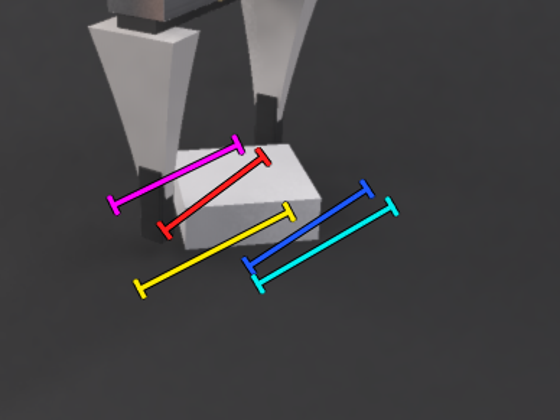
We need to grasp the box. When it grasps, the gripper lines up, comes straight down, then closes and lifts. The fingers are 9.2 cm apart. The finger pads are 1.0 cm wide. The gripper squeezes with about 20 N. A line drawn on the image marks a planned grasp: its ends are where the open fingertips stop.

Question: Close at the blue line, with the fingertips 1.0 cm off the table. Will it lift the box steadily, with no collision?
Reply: No.
